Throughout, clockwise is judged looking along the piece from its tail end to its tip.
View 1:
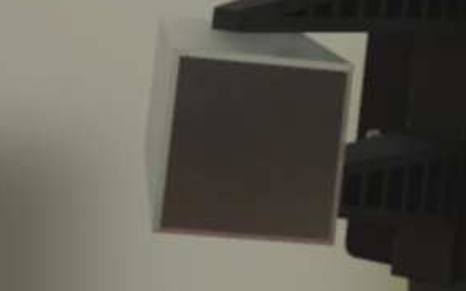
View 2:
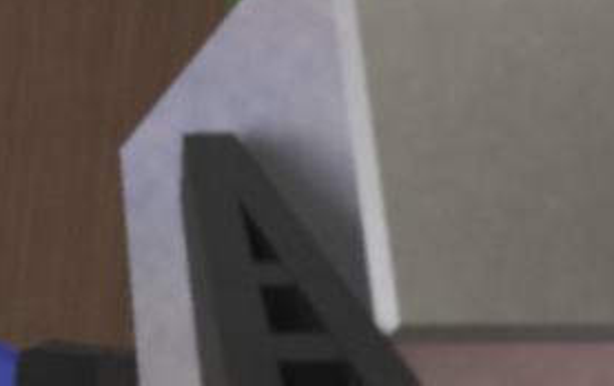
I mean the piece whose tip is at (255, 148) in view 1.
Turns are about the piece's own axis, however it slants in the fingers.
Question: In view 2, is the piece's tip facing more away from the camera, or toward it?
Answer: away
